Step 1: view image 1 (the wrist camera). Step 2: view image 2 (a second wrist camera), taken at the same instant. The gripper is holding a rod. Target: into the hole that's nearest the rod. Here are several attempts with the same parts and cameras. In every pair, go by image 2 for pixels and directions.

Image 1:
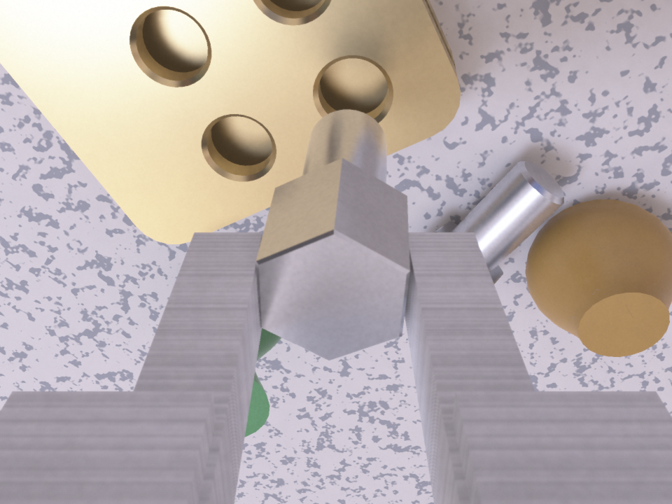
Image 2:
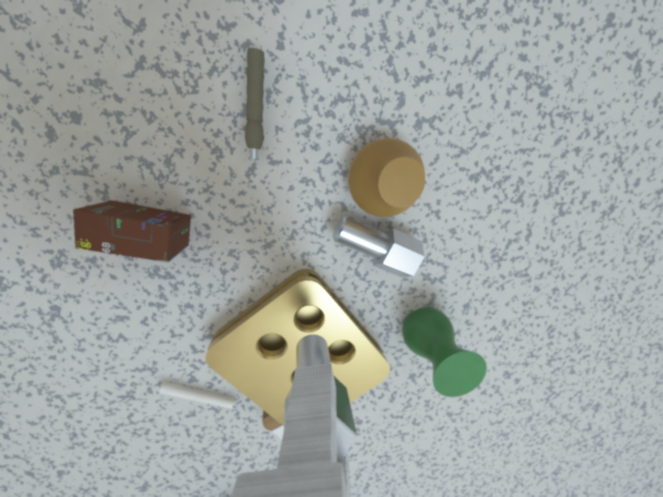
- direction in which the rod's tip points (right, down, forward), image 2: [-0.13, -0.33, 0.94]
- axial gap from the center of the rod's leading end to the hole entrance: 25.6 mm

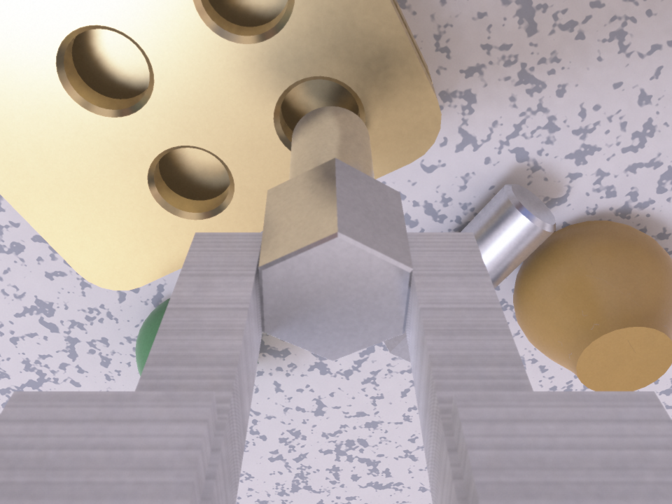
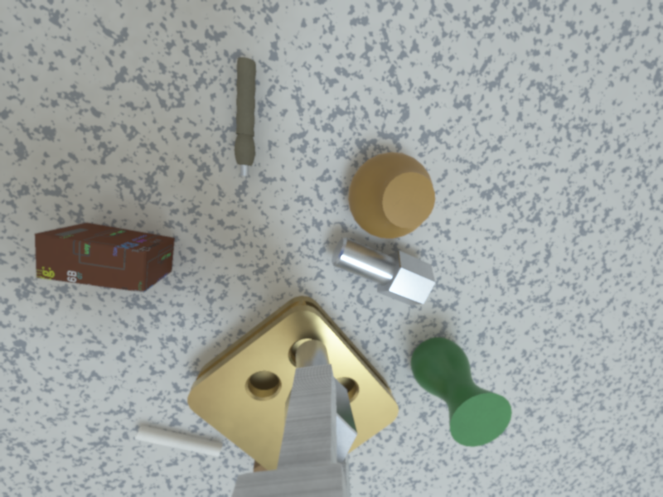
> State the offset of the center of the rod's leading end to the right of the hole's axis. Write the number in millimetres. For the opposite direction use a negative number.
2.9
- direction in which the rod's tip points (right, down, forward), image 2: [-0.14, -0.24, 0.96]
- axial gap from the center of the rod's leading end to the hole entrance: 2.7 mm

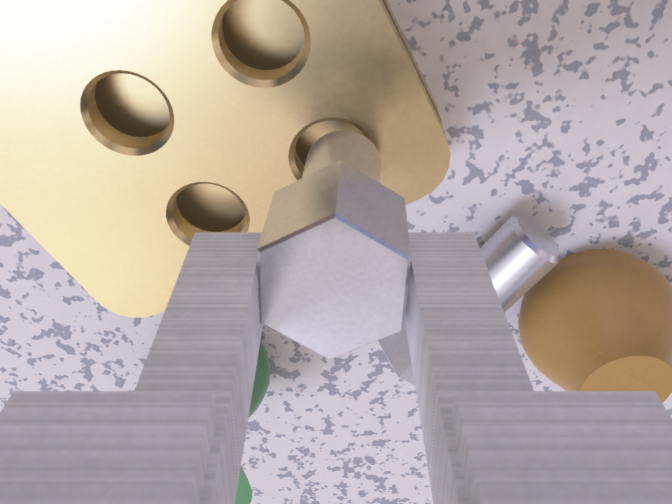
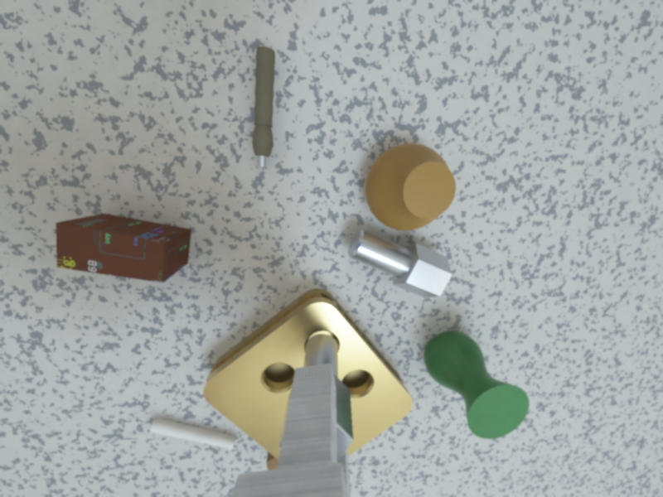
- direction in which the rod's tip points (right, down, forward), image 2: [0.00, -0.33, 0.94]
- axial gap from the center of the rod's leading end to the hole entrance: 2.6 mm

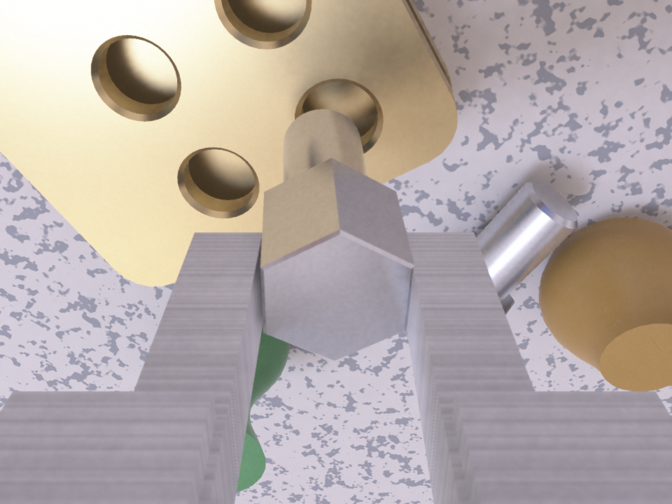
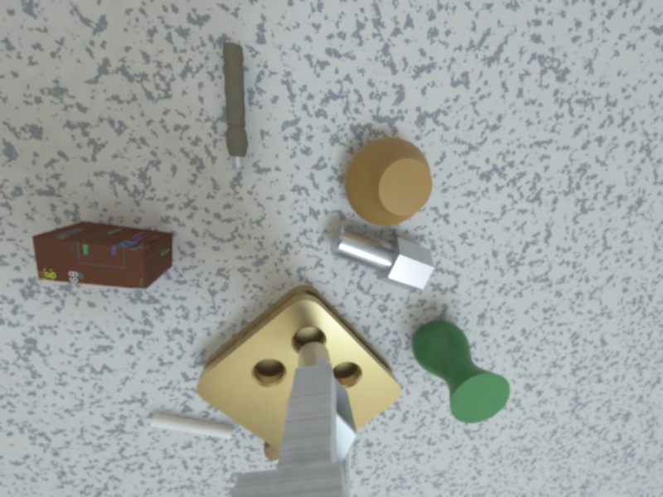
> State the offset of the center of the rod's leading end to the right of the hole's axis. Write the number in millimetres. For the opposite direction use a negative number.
1.8
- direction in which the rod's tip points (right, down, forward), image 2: [-0.11, -0.21, 0.97]
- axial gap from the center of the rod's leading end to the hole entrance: 7.6 mm

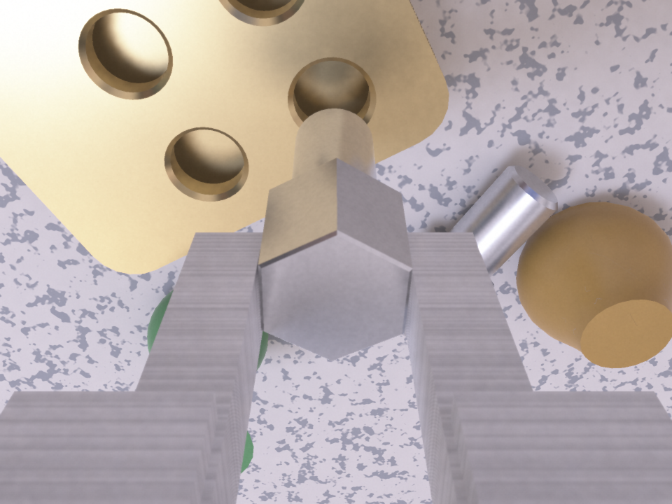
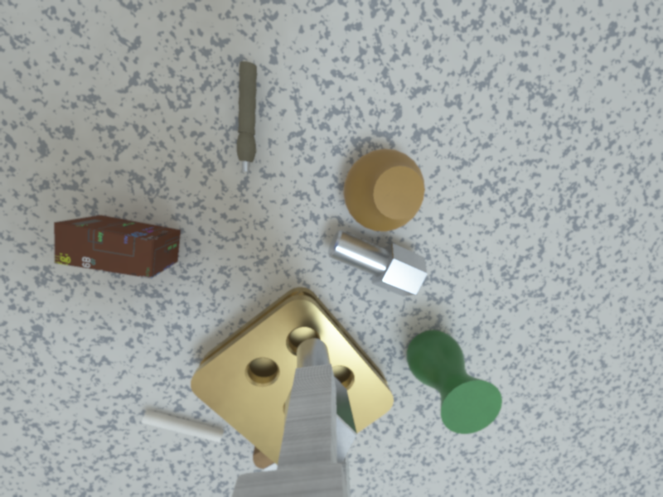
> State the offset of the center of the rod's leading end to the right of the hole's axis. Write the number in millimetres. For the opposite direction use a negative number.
4.9
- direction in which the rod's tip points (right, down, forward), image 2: [-0.13, -0.26, 0.96]
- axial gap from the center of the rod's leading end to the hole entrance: 10.4 mm

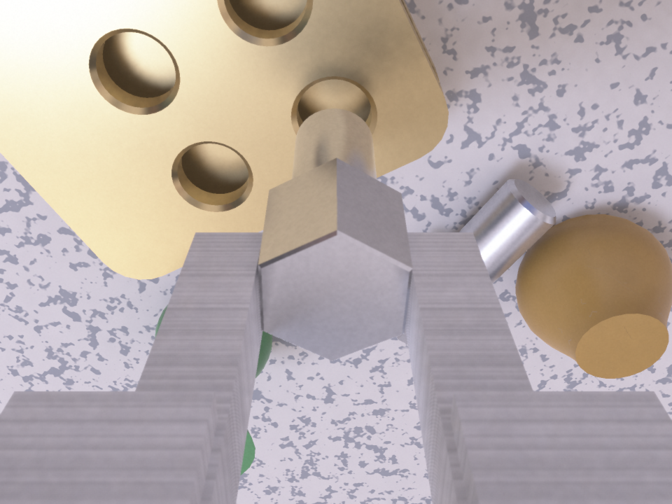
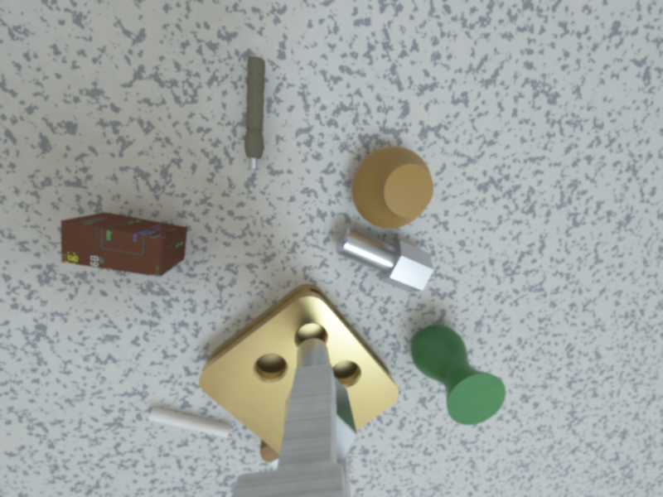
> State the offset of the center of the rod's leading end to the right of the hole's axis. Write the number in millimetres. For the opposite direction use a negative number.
0.0
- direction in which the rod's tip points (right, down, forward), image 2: [-0.13, -0.26, 0.96]
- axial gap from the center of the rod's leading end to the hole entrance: 11.9 mm
